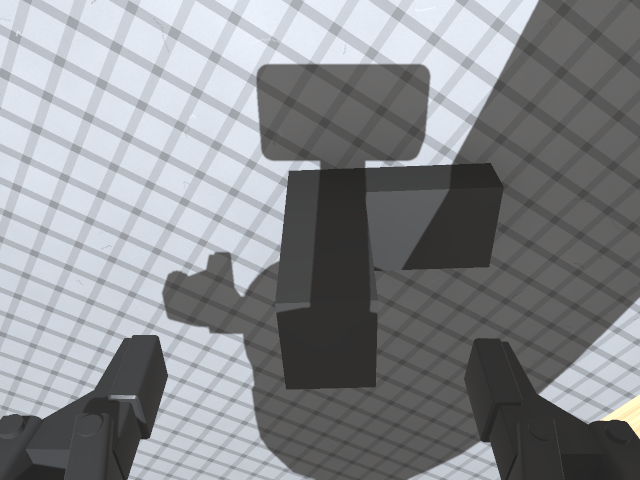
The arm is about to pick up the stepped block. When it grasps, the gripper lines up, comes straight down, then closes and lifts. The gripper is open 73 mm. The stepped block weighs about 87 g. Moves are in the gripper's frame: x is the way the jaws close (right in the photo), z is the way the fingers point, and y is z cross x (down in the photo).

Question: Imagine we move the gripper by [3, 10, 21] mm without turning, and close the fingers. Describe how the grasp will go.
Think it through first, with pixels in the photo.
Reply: Open fingertips: [196, 323] and [454, 325]
Their height above the table: 67 mm
Way in: clear.
The fingers overlap it by 5 mm from their tips.
Width at the pads: 27 mm
Once gripped, the pads press on it head-on.
Weight: about 87 g
Center of mass: [359, 251], 12 mm horizontally from the middle of where it's gripped
The pads can hold that.
Answer: It's held firmly, and lifts cleanly.
